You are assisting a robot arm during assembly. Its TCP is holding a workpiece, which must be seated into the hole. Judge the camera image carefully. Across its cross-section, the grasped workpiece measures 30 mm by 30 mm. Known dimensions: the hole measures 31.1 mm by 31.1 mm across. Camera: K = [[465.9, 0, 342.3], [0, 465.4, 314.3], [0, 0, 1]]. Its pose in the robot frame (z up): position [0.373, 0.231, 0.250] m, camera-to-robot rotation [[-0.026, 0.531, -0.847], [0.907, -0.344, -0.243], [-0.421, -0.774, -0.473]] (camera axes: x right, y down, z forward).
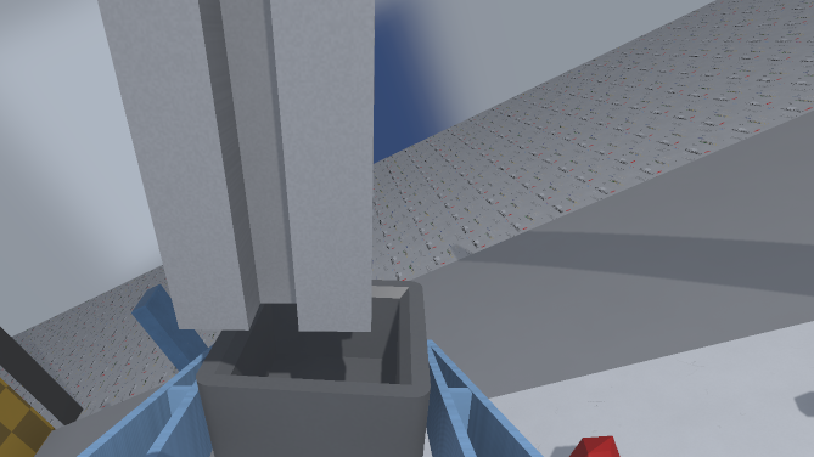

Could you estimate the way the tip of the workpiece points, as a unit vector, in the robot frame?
[0.01, -0.40, -0.92]
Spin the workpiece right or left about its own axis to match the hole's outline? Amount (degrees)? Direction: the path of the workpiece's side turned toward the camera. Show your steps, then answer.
Across its tip, its midline runs from (208, 284) to (371, 285)
Matched to the hole, that would run from (209, 282) to (371, 287)
So it's rolled about 3° right
=> 3° left
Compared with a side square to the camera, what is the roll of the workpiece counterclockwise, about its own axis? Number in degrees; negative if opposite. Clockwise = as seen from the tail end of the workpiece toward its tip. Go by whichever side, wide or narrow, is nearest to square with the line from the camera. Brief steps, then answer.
Across its tip, its midline runs from (208, 284) to (371, 285)
Square to the camera, that would run from (204, 292) to (370, 278)
So it's rolled about 11° clockwise
=> -11
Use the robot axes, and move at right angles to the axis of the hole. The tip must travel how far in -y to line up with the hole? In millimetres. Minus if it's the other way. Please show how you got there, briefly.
Move right ≈ 6.3 mm, along [-0.12, 0.91, -0.40]
Move away from the camera ≈ 5.3 mm, along [-0.99, -0.11, 0.05]
y: 6.3 × 0.91 + 5.3 × -0.11 = 5.1 mm
=> -5.1
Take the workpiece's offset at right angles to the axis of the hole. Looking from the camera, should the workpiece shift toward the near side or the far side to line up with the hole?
Far side
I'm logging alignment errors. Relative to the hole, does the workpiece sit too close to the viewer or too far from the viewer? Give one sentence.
It sits too close to the viewer.
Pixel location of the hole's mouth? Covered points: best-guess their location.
(324, 324)
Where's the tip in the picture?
(289, 285)
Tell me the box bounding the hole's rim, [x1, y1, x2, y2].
[228, 286, 400, 376]
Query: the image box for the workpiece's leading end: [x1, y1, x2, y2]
[179, 251, 372, 331]
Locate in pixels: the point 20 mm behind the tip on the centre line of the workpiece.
(278, 174)
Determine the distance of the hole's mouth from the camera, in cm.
9.6 cm
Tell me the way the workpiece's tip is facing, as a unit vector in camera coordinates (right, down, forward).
[0.02, 0.85, 0.52]
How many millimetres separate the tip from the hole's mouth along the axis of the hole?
12.6 mm
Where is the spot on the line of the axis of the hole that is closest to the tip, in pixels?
(322, 269)
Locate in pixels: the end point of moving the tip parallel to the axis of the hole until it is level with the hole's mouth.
(294, 341)
